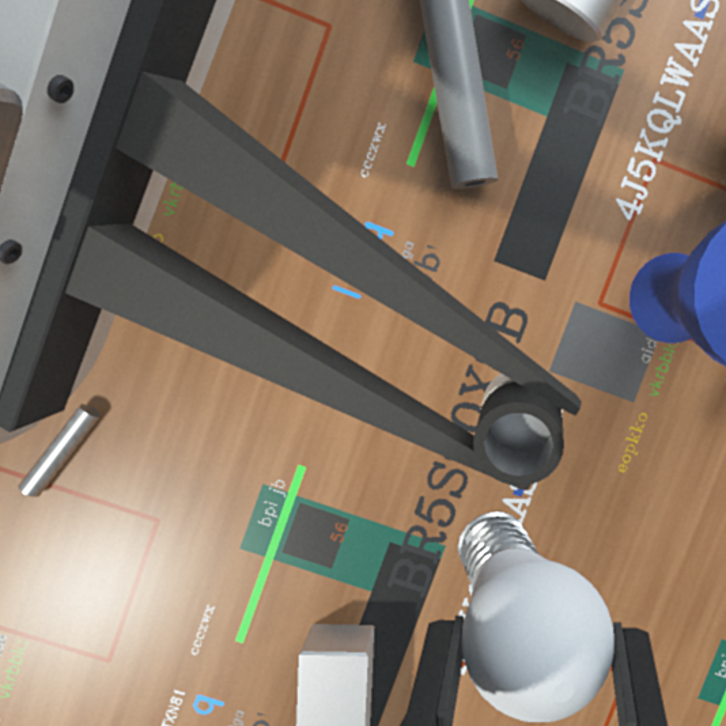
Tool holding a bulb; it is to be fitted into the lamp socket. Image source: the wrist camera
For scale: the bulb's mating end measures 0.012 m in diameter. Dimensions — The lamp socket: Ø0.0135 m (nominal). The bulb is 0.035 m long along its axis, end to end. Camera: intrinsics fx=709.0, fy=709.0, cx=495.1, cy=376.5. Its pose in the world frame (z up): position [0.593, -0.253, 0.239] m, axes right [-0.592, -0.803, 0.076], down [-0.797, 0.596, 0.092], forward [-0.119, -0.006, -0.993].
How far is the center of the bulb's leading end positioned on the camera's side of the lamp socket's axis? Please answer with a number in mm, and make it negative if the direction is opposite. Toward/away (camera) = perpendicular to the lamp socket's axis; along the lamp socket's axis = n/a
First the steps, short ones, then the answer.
Leading end at x=491, y=541, lamp socket at x=518, y=444
Gap along the axis ≈ 24.7 mm
Pushed straight in, it lands at x=500, y=476
Its miss has a component of 33.4 px further from the camera
Scale that way ≈ 4.54 px/mm
Offset = 33.4 / 4.54 = 7.4 mm
=> -7.4
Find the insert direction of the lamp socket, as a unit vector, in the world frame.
[0.10, -0.25, -0.96]
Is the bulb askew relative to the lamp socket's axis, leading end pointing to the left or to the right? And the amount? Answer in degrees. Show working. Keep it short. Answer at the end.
Leading end at x=491, y=541
30 mm back along its center line: x=548, y=662
If it were straight, that would be at x=474, y=664
The difference has a component of 74.4 px to the right
At about 7.71 px/mm, that's 74.4 / 7.71 = 9.6 mm
Its rear end leans asin(9.6 / 30) = 19° that way, so its leading end points to the left
=> 19° left
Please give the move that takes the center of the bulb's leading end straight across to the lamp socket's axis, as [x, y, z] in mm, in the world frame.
[3.4, -6.8, 2.1]
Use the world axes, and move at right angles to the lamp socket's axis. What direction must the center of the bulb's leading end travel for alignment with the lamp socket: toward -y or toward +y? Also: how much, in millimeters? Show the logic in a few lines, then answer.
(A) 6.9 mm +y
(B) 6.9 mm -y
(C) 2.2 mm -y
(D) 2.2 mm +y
Move to the right ≈ 2.9 mm, along [-0.68, -0.73, 0.12]
Move further from the camera ≈ -7.4 mm, along [-0.73, 0.64, -0.24]
y: 2.9 × -0.73 + -7.4 × 0.64 = -6.9 mm
=> B
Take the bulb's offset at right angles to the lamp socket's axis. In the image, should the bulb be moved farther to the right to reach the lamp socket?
Yes
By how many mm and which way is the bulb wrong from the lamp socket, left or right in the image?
2.9 mm left
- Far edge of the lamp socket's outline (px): x=514, y=475
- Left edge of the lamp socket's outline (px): x=485, y=440
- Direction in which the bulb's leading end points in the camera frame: [-0.26, -0.32, 0.91]
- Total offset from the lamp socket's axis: 7.9 mm
